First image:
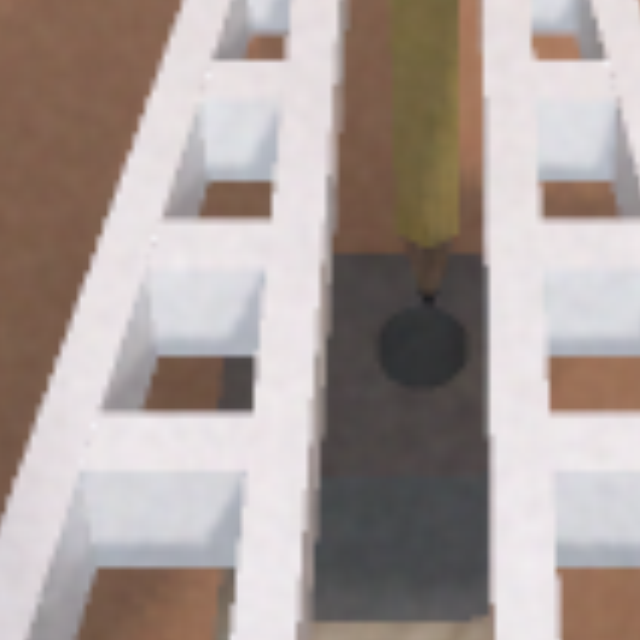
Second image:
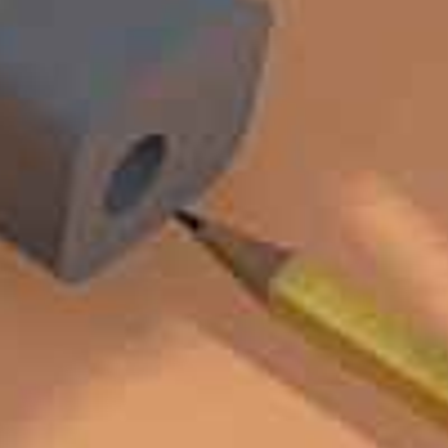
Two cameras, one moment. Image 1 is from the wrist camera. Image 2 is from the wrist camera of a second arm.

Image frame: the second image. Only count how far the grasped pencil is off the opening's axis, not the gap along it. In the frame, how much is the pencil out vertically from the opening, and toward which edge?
1 mm, toward the bottom edge
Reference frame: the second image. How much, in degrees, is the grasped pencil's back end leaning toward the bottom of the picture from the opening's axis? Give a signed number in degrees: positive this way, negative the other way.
0
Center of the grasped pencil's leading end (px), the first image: (429, 305)
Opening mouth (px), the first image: (422, 346)
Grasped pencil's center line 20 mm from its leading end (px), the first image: (427, 188)
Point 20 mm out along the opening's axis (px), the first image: (421, 232)
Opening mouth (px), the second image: (134, 175)
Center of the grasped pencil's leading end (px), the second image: (175, 212)
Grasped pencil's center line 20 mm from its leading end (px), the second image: (321, 306)
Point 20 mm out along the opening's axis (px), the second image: (277, 267)
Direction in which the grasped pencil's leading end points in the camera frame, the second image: [-0.72, -0.52, 0.45]
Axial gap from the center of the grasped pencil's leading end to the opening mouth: 7 mm
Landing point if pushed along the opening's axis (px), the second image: (129, 182)
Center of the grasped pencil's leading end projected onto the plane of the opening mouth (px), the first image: (429, 342)
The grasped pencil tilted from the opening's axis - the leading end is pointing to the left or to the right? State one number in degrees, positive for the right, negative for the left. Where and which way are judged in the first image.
0
